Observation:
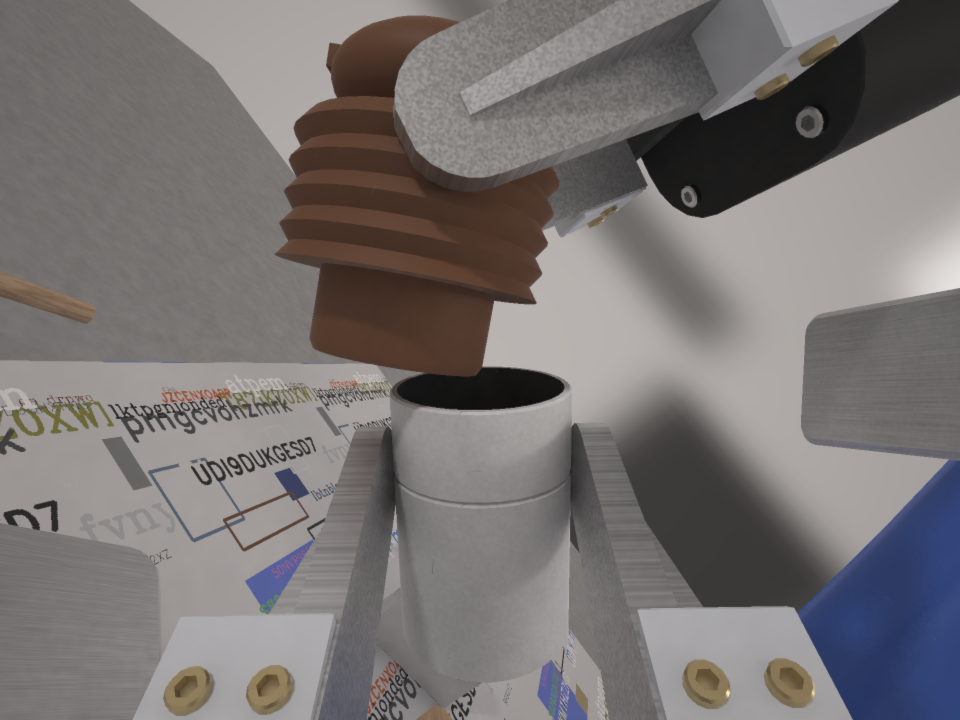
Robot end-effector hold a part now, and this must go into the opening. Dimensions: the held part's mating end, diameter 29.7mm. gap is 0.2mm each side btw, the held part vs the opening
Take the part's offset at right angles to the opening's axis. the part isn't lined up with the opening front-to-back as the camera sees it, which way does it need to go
back, away from the camera

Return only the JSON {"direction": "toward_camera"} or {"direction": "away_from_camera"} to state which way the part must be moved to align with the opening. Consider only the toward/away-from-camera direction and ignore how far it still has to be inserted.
{"direction": "away_from_camera"}

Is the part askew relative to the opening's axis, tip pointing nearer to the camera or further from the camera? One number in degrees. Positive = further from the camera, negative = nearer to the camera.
-7

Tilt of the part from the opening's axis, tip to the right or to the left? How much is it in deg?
left, 12 degrees
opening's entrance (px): (480, 385)
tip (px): (396, 360)
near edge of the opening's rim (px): (488, 409)
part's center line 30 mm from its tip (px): (425, 185)
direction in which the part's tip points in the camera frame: [-0.18, 0.98, 0.07]
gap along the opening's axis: 5.6 mm
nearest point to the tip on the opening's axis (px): (479, 354)
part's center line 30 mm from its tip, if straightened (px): (386, 178)
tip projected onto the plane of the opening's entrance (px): (398, 391)
